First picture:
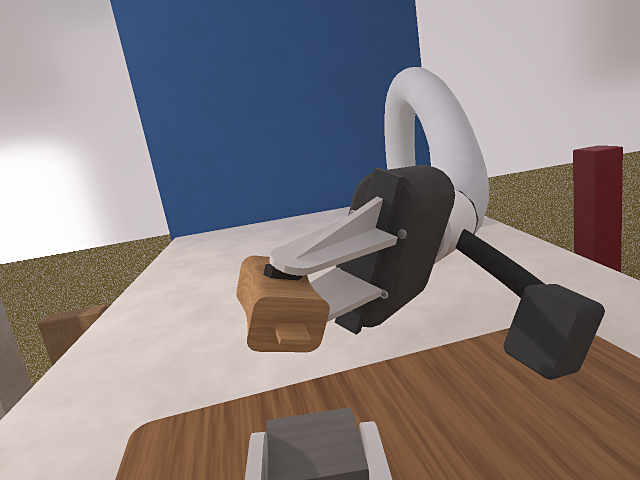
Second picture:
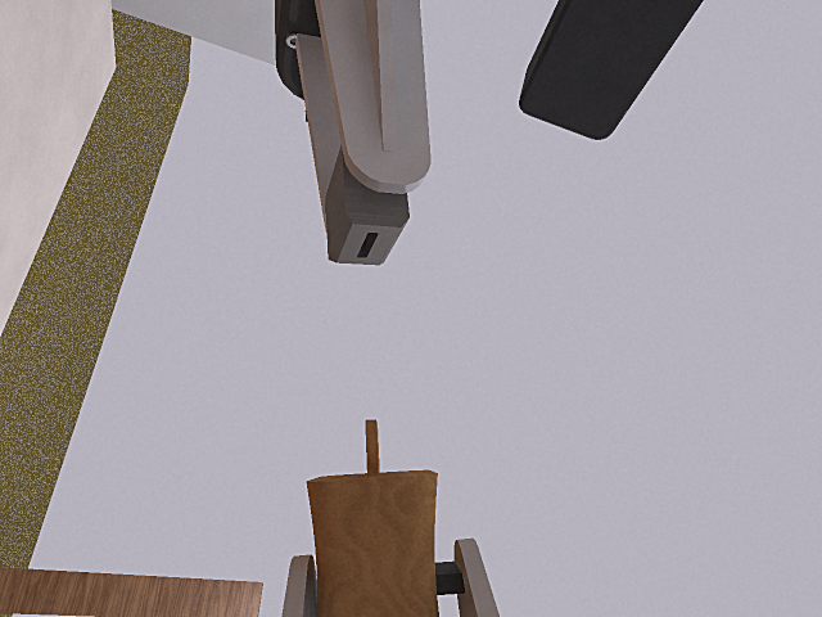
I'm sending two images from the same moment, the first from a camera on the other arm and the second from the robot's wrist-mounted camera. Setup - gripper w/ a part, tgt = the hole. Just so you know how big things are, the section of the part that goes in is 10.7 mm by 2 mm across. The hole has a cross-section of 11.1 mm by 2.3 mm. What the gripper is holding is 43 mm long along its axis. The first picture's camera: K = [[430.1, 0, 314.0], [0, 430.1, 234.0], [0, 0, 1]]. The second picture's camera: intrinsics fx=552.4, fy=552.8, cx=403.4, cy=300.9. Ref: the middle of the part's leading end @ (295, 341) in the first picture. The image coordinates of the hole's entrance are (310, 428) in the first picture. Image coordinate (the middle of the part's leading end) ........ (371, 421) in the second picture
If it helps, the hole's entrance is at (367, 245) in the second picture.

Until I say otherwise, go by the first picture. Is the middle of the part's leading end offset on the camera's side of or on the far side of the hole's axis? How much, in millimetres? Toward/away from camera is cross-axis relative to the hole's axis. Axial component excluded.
far side, 1.7 mm
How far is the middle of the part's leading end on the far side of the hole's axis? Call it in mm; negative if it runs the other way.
+1.7
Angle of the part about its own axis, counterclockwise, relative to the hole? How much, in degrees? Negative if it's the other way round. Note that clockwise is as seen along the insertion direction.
+16
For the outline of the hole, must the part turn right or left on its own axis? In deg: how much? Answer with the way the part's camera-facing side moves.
left, 16°
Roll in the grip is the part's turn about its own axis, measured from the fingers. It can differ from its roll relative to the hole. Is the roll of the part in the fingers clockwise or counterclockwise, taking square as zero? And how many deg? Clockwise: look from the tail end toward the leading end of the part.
counterclockwise, 1°
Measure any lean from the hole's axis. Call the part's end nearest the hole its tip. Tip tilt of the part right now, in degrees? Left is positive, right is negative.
-8°
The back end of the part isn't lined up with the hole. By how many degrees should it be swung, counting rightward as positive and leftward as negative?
+8°
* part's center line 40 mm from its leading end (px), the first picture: (272, 284)
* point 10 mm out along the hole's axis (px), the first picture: (305, 399)
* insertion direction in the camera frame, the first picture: [0.14, 0.38, -0.91]
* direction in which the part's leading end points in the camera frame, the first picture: [0.27, 0.37, -0.89]
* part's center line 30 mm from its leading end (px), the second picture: (378, 598)
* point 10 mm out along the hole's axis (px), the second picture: (370, 288)
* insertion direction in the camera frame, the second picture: [-0.09, -0.92, 0.38]
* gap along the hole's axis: 37.4 mm
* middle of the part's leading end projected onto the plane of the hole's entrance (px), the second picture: (359, 245)
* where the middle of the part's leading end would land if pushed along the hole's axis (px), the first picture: (311, 433)
